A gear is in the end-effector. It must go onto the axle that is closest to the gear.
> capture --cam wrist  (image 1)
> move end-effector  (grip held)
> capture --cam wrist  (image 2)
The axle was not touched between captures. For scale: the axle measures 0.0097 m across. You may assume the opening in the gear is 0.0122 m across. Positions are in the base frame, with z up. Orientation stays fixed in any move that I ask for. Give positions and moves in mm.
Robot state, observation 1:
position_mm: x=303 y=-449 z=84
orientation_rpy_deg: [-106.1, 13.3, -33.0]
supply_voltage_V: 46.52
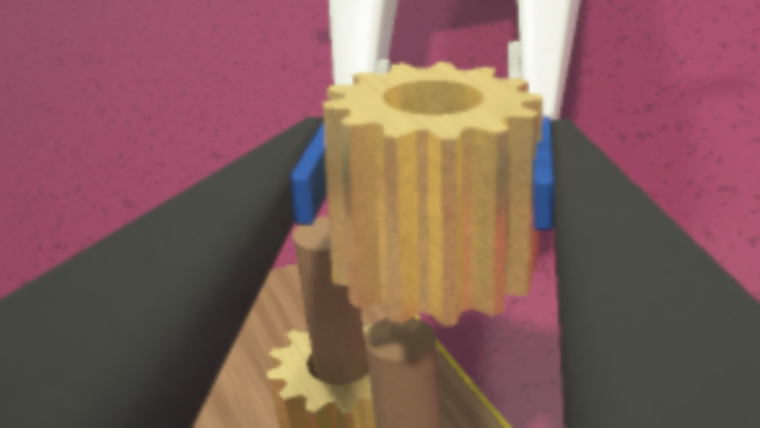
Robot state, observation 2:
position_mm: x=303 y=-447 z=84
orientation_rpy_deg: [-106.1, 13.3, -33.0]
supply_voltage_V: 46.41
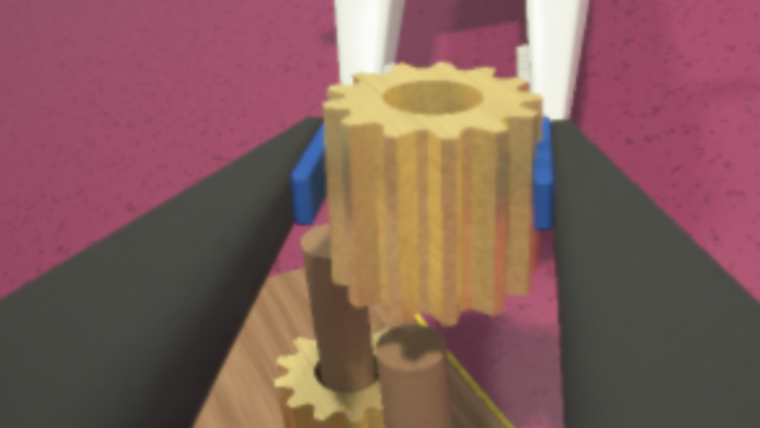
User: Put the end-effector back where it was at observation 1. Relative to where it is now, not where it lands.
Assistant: x=0 y=-2 z=0
